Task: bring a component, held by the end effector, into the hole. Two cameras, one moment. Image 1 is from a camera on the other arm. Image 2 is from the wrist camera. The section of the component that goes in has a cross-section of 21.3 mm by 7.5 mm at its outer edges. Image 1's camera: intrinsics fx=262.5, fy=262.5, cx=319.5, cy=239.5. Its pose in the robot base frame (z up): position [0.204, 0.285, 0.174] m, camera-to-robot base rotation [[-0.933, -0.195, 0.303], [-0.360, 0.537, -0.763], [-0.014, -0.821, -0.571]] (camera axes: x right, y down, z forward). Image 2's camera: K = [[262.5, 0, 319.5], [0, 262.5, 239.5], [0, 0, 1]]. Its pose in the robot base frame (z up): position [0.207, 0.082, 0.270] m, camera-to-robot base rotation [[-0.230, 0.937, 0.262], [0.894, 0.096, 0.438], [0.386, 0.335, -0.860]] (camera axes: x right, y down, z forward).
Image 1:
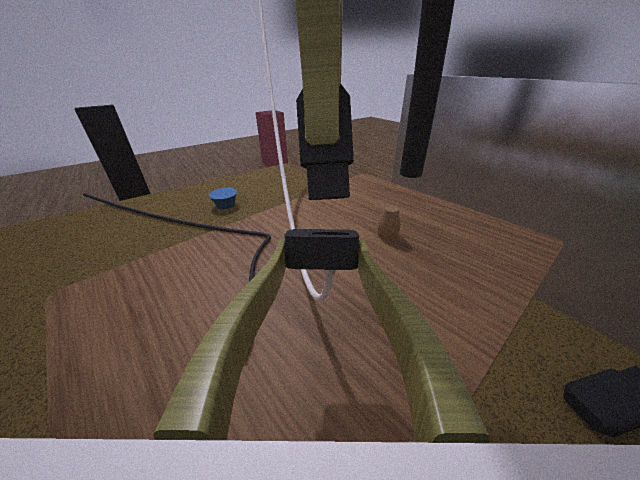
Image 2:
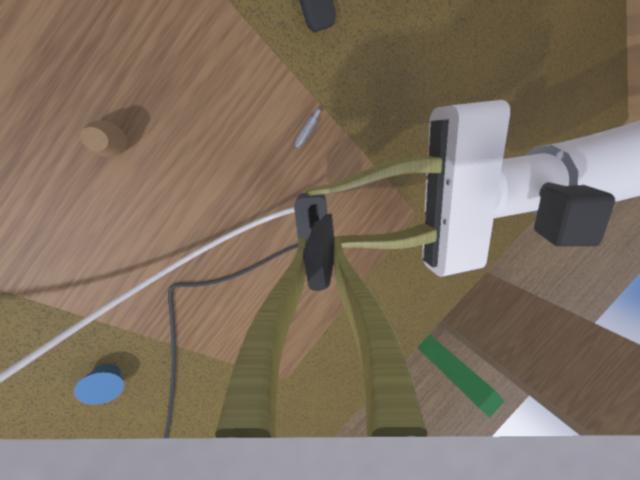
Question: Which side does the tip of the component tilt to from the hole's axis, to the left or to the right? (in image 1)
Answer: Right
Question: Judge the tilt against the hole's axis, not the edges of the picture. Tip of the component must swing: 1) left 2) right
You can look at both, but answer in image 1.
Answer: 1
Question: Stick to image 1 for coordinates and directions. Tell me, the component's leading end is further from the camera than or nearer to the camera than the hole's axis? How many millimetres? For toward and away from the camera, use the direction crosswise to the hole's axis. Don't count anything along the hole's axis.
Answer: Nearer, 10.3 mm
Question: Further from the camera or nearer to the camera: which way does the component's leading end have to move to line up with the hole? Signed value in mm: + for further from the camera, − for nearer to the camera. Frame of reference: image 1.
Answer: 10.3
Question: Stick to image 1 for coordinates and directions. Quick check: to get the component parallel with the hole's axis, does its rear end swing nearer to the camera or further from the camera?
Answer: Nearer
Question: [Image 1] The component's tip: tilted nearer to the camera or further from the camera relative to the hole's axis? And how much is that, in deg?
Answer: Nearer, 9 degrees
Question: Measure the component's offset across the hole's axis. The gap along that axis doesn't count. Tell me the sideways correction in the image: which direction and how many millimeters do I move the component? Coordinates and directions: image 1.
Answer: Right, 1.1 mm
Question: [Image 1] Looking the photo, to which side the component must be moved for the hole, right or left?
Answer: Right
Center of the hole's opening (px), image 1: (330, 233)
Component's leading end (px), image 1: (329, 198)
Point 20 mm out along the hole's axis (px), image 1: (331, 198)
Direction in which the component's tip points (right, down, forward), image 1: [0.06, 1.00, 0.06]
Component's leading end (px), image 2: (328, 227)
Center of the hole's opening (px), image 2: (313, 218)
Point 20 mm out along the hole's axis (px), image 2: (313, 227)
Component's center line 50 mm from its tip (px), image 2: (317, 267)
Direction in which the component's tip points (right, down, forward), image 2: [0.14, -0.46, 0.88]
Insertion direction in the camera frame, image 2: [0.00, -0.39, 0.92]
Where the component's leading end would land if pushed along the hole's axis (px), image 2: (327, 218)
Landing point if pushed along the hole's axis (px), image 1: (328, 236)
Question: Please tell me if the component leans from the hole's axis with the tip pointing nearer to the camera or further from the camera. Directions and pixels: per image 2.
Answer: Nearer
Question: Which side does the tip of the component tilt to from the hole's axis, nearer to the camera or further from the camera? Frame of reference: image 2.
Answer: Nearer
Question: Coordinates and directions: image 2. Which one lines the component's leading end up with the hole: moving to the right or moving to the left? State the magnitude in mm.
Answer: Left, 10.4 mm
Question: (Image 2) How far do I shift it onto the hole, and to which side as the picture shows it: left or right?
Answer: 10.4 mm to the left
